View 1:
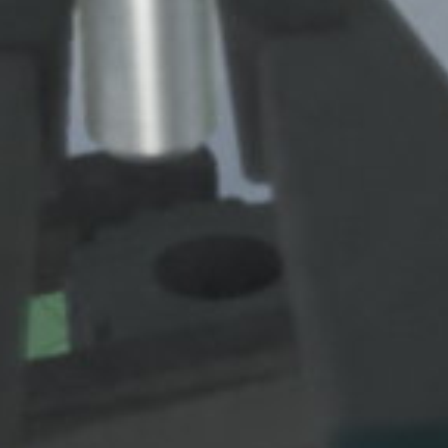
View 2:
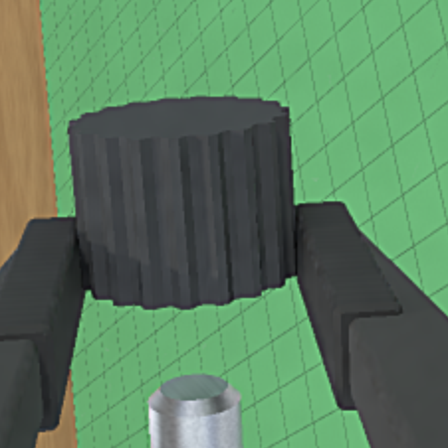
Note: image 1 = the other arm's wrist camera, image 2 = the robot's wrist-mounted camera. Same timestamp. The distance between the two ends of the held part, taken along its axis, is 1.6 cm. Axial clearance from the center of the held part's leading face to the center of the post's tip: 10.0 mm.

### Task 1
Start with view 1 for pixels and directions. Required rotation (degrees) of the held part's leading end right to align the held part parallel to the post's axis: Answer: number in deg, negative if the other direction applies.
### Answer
0.2

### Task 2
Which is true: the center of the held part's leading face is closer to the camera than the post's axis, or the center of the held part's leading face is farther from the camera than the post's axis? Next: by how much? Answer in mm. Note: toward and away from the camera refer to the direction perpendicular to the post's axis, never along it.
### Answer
1.2 mm farther

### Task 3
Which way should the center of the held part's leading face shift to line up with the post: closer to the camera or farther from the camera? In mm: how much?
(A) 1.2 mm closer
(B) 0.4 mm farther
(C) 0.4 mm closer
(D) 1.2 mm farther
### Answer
A

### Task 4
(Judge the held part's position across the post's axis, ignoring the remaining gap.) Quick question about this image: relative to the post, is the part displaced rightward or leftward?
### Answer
It's displaced rightward.

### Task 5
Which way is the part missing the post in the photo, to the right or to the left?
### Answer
It's missing it to the right.

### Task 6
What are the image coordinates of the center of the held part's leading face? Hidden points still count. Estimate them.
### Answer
(218, 266)

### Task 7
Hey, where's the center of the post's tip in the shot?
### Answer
(153, 139)

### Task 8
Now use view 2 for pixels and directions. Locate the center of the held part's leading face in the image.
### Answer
(190, 274)

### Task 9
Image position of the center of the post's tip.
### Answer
(193, 386)

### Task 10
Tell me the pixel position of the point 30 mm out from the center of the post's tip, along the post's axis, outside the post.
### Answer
(176, 77)

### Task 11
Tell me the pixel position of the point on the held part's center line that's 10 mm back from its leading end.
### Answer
(183, 174)

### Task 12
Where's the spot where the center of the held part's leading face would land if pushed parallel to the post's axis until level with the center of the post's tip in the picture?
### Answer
(196, 371)

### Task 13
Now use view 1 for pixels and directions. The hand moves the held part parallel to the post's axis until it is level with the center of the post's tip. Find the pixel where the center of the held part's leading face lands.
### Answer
(211, 128)
